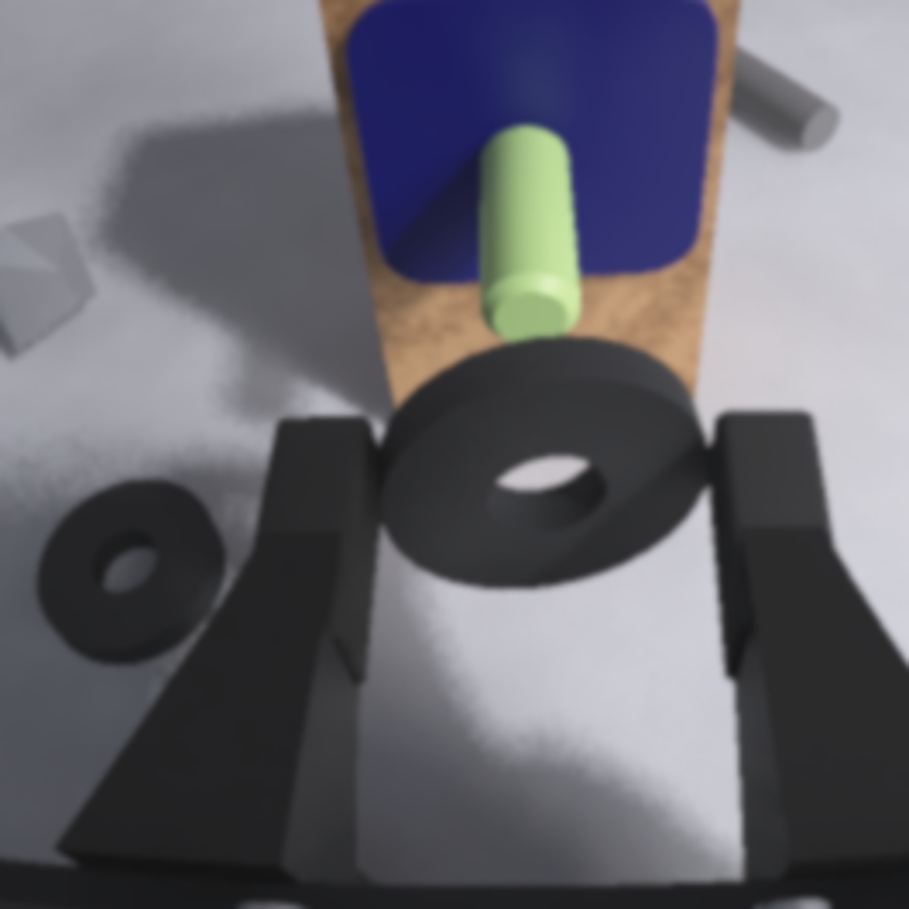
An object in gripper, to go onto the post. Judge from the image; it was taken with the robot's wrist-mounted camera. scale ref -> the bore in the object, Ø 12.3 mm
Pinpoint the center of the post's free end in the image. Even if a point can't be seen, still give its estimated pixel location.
(530, 318)
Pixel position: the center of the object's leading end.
(538, 452)
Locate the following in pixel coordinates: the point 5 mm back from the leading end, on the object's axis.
(546, 489)
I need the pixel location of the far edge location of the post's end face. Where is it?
(532, 344)
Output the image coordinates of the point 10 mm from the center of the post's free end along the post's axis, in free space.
(534, 383)
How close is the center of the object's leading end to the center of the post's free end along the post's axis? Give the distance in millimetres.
18.4 mm
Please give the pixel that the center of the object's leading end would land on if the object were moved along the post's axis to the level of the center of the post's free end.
(532, 327)
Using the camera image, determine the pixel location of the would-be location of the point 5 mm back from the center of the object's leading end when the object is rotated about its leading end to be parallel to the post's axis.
(541, 490)
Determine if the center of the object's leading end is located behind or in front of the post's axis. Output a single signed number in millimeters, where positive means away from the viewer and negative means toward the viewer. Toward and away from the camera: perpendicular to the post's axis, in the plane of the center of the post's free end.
1.5
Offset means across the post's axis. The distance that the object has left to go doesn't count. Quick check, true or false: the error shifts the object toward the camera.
False
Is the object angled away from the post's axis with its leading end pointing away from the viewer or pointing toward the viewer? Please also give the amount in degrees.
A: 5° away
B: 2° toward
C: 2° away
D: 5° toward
C
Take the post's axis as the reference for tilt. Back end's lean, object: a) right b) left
a
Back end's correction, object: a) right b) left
b
